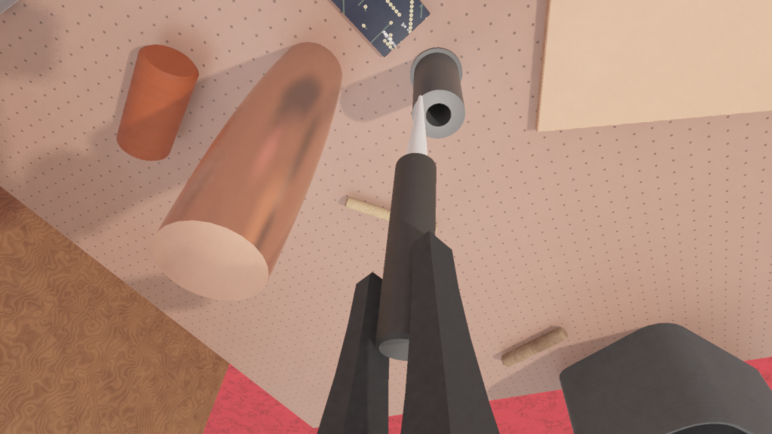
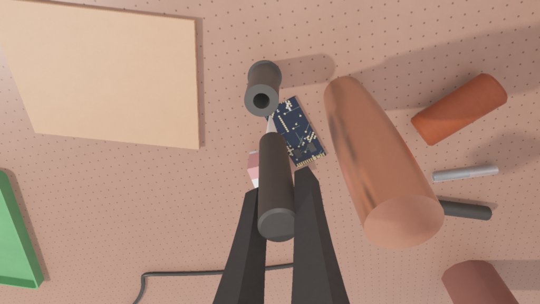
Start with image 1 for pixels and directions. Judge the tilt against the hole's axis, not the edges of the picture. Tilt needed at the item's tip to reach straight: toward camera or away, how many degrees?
Away, 7.7°

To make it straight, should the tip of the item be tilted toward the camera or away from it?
The tip should be tilted 7.7° away from the camera.

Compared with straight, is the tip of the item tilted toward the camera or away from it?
The tip is tilted 7.7° toward the camera.

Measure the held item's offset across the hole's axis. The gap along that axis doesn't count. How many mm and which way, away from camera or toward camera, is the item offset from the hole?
9.4 mm toward the camera.

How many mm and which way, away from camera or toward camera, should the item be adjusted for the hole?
9.4 mm away from the camera.

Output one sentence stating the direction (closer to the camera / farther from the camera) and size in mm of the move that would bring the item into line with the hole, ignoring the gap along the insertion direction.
Move it 9.4 mm farther from the camera.

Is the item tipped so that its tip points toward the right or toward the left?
Its tip points toward the right.

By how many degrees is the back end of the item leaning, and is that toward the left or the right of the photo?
2.0°, toward the left.

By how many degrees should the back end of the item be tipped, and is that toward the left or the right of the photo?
2.0°, toward the right.

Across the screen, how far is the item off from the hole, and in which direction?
7.5 mm to the left

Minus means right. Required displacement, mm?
-7.5 mm

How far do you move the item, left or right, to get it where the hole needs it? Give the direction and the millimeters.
7.5 mm right
